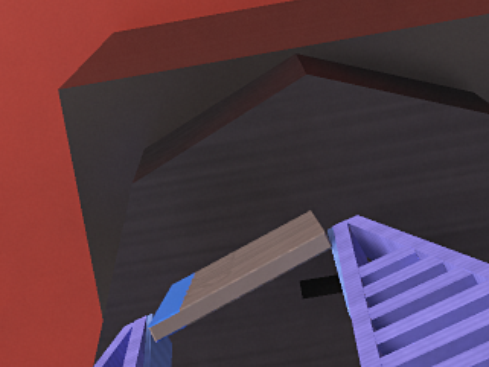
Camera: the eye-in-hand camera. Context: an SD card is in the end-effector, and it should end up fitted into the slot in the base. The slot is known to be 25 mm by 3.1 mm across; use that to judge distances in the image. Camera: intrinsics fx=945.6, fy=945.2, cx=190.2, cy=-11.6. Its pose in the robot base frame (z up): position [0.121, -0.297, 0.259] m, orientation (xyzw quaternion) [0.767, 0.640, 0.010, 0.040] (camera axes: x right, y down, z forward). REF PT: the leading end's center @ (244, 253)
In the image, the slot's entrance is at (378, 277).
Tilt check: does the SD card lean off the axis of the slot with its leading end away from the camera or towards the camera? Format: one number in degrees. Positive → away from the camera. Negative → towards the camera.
13

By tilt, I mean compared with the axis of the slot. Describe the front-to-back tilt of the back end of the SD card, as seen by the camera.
Leaning toward the camera

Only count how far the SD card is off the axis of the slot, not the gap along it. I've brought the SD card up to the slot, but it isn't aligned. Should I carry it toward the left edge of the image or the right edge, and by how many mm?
The right edge, 19 mm

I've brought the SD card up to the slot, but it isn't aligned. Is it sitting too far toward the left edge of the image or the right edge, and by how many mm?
The left edge, 19 mm

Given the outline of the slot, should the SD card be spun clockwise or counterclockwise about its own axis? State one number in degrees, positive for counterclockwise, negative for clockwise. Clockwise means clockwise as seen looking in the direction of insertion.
-18

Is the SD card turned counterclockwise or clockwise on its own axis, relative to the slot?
Counterclockwise

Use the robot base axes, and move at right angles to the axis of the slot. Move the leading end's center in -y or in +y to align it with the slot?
+y

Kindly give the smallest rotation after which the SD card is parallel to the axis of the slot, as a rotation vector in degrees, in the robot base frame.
[0, 13, 0]

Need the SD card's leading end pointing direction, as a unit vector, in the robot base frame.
[0.23, 0.00, -0.97]

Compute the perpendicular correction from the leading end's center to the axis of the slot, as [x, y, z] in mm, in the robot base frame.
[9.9, 20.0, 0.0]

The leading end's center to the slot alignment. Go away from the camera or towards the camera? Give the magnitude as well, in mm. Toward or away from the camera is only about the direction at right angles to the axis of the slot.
Away, 11 mm

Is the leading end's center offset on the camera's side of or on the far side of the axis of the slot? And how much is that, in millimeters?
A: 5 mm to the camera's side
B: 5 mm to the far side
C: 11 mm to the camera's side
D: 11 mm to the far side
C
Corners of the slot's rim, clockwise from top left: (299, 280), (454, 255), (457, 273), (302, 299)
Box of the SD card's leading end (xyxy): [172, 210, 317, 297]
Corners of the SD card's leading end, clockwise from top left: (172, 284), (310, 210), (317, 222), (178, 297)
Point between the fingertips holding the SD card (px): (247, 287)
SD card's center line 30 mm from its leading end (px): (240, 284)
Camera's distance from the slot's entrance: 16.1 cm
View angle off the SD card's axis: 7°
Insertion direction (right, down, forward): [0.04, -0.07, 1.00]
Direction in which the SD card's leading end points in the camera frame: [0.07, 0.15, 0.99]
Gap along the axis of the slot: 7 mm
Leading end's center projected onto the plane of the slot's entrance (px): (243, 238)
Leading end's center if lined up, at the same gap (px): (385, 295)
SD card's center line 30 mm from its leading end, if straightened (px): (250, 341)
